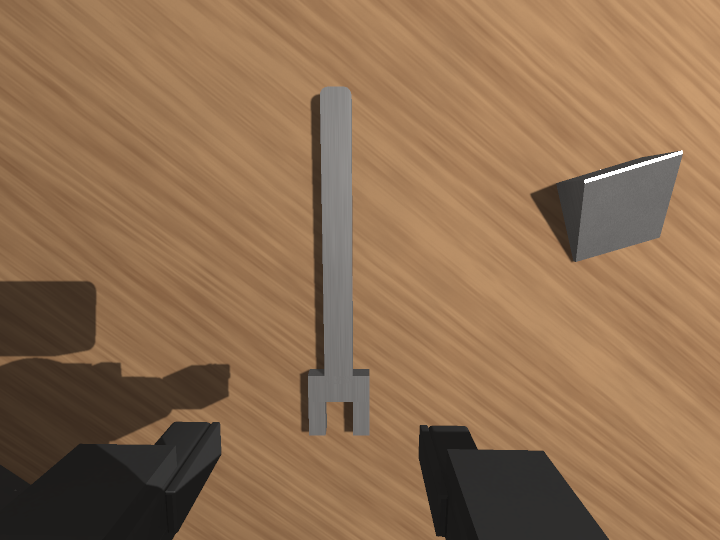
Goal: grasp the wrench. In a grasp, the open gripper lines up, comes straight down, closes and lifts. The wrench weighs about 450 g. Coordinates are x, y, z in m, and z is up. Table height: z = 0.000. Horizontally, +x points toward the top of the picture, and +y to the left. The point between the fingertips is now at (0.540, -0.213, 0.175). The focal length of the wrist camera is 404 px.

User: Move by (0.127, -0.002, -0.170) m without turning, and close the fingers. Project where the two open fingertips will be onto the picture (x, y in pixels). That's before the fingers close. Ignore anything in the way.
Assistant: (305, 96) and (388, 97)

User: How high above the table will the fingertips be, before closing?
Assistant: 0.005 m

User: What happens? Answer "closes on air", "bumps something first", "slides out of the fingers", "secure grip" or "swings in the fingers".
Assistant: swings in the fingers
